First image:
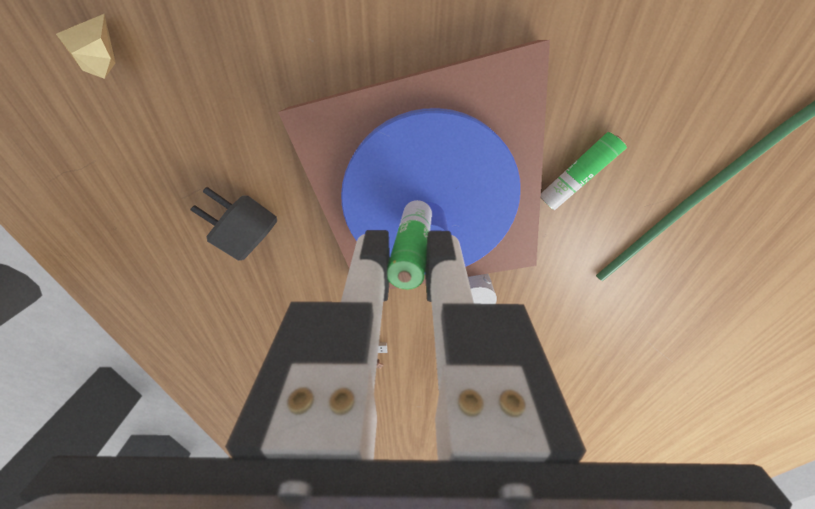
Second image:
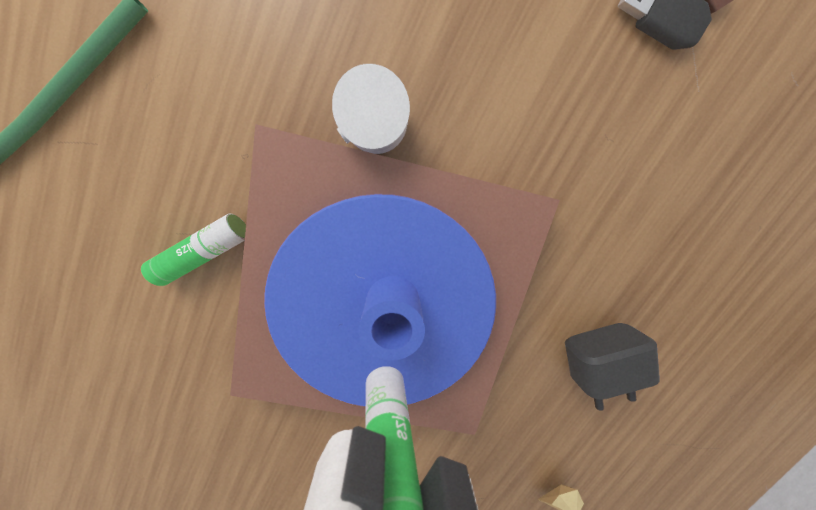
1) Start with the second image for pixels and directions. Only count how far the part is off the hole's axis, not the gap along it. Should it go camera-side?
Yes.

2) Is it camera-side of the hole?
No.

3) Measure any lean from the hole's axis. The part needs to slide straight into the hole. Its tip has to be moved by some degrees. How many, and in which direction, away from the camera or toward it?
4 degrees, away from the camera.

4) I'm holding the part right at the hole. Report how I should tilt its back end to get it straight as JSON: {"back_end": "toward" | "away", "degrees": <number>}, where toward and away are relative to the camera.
{"back_end": "toward", "degrees": 4}

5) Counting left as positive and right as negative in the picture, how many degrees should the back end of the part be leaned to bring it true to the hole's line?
6°

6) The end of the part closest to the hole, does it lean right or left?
It leans left.

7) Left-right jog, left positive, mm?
-2 mm

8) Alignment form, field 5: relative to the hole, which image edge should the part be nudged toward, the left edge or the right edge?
Right edge
